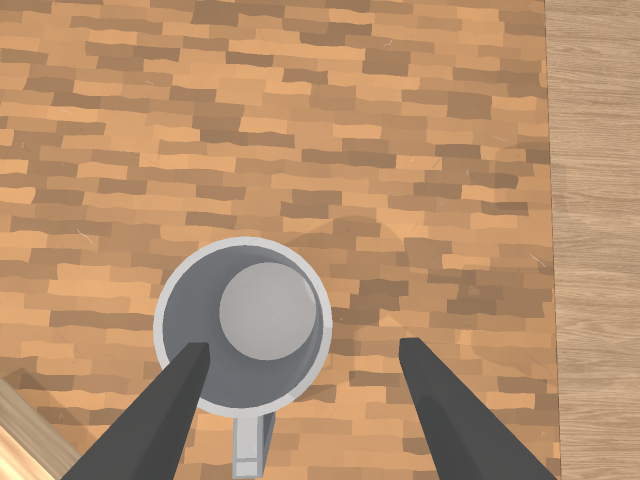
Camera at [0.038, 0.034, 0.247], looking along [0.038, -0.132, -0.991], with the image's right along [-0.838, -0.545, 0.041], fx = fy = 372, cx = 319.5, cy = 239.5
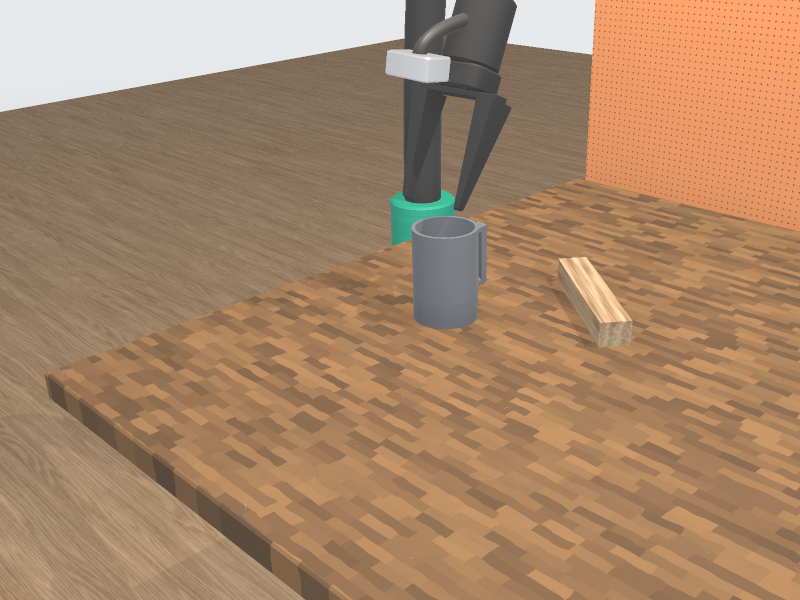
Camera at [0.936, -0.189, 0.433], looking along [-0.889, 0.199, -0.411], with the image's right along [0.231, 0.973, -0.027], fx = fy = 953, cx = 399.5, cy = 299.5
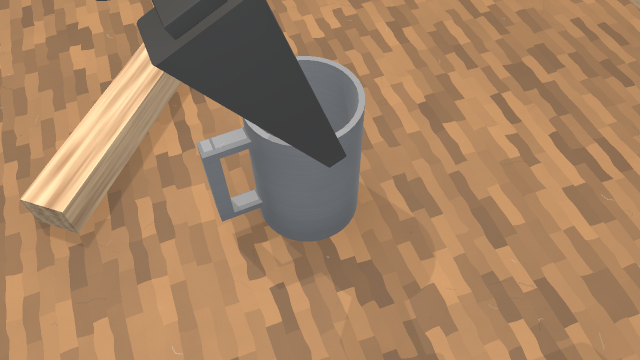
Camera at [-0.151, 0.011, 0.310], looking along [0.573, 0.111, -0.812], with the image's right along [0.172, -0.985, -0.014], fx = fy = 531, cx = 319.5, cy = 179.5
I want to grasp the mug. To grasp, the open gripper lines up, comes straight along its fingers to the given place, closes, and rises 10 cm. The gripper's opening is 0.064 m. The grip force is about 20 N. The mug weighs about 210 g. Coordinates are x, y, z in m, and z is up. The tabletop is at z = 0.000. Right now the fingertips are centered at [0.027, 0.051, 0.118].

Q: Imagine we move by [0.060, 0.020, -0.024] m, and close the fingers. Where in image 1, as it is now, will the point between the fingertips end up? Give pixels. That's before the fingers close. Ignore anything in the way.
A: [154, 300]

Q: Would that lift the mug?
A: Yes.

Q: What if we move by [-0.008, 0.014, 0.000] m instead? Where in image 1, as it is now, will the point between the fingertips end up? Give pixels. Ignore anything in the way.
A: [303, 400]

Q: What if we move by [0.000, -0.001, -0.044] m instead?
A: [306, 331]

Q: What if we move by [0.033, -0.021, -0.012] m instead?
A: [262, 249]

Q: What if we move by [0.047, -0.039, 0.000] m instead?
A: [255, 180]

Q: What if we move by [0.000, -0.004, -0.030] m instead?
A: [310, 329]

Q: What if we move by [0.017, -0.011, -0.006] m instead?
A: [281, 294]

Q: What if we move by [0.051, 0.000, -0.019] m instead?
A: [197, 270]
